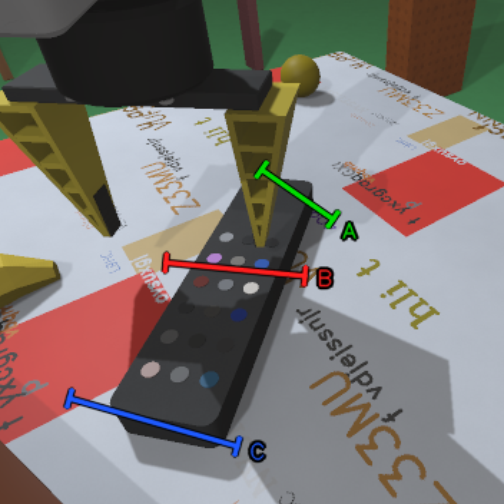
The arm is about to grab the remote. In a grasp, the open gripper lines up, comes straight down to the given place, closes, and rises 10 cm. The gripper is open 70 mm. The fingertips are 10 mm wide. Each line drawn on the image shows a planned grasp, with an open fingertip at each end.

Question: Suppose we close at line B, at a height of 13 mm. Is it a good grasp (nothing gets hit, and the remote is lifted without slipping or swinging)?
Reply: Yes.
